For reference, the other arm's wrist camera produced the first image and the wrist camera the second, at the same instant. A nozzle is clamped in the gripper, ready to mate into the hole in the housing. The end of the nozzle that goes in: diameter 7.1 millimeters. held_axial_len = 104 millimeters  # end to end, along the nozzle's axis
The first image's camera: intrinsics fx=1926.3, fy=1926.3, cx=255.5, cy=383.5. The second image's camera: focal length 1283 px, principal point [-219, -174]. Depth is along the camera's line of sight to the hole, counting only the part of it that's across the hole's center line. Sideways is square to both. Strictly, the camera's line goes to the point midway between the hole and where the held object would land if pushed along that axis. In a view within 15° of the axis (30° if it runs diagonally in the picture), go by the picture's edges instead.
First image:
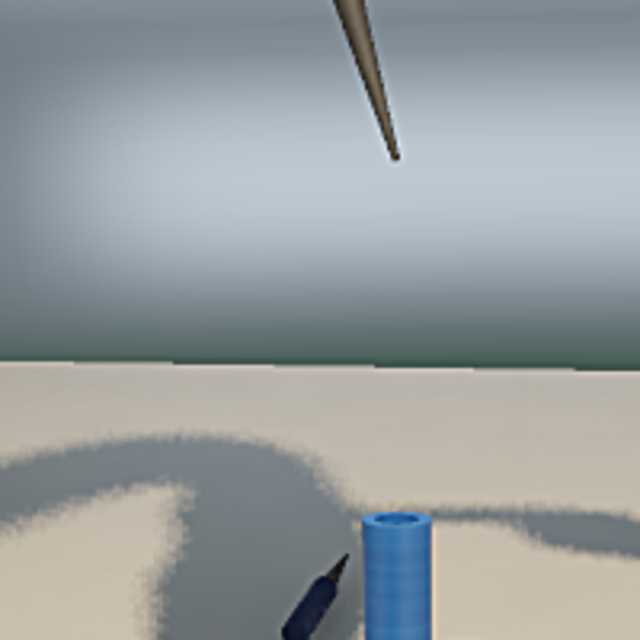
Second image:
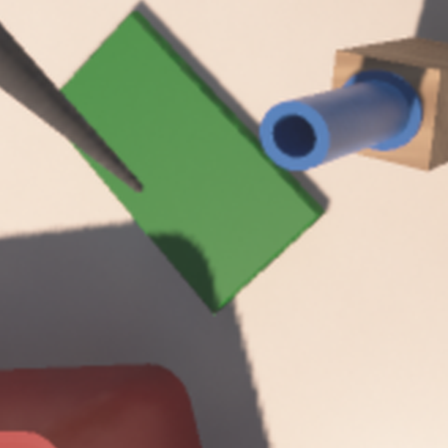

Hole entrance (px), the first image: [396, 519]
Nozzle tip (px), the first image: [396, 160]
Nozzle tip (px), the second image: [139, 187]
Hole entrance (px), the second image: [294, 135]
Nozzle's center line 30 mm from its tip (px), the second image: [30, 86]
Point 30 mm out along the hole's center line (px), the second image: [226, 156]
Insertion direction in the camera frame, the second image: [0.65, 0.07, 0.75]
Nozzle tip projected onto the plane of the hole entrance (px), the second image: [295, 139]
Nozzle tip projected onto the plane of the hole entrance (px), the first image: [399, 519]
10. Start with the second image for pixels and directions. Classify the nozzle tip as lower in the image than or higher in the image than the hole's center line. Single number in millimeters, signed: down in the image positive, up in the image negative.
0.6
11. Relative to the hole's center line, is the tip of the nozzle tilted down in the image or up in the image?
Down
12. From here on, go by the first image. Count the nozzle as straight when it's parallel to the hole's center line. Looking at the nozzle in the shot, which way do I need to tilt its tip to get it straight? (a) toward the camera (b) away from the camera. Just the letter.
b
